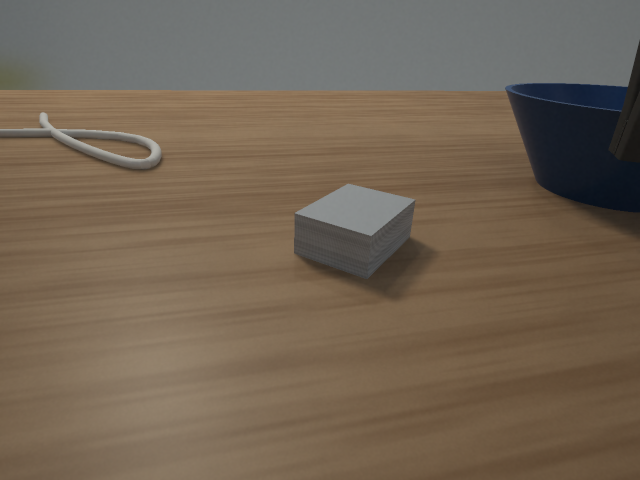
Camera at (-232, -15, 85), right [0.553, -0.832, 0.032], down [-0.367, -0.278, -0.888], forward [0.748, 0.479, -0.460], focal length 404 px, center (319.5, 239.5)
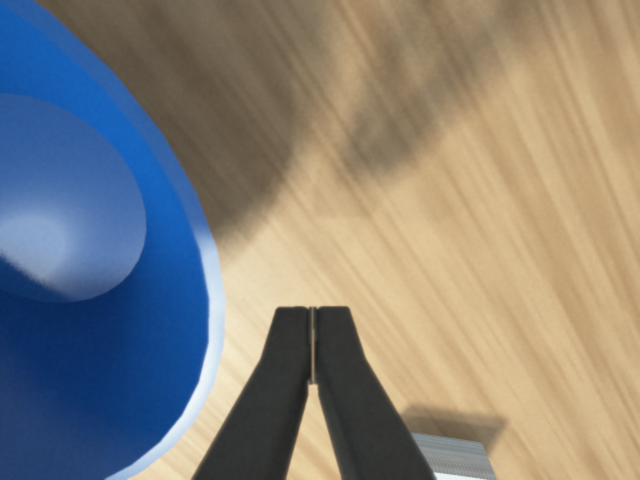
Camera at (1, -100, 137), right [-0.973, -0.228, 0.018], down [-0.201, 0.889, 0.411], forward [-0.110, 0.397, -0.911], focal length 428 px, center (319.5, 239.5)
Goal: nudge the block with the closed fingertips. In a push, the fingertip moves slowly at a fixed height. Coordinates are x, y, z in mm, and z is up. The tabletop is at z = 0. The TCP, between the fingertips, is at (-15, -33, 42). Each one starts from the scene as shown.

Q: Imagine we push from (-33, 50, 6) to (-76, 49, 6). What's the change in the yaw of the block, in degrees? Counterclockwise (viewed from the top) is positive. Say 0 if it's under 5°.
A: -19

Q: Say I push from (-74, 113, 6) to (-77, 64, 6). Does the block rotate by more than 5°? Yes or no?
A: Yes

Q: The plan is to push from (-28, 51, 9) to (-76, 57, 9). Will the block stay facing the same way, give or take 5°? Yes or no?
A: Yes

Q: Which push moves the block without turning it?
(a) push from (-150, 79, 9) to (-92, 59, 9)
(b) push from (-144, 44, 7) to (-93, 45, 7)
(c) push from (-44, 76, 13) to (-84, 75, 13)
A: (a)

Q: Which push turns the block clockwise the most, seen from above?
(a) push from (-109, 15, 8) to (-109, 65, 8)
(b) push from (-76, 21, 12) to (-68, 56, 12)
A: (a)
